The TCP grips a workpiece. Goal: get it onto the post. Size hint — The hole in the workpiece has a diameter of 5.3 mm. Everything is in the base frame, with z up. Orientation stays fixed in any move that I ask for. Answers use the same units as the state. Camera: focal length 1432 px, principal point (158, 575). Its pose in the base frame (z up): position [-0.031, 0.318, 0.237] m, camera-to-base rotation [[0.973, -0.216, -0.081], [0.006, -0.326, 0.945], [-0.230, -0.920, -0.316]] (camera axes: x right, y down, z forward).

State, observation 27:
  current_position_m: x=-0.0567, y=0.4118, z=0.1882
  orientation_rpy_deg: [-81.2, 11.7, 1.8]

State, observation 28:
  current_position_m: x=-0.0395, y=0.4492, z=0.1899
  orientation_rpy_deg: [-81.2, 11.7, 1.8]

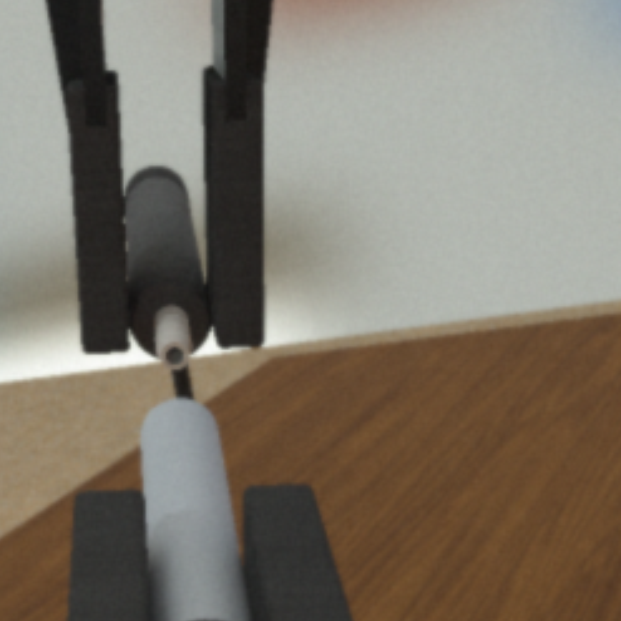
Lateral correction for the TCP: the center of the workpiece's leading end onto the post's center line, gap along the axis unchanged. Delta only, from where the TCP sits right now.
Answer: x=0.0008, y=-0.0003, z=0.0016
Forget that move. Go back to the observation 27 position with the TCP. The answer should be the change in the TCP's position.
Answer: x=-0.0172, y=-0.0374, z=-0.0017
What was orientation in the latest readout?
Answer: [-81.2, 11.7, 1.8]
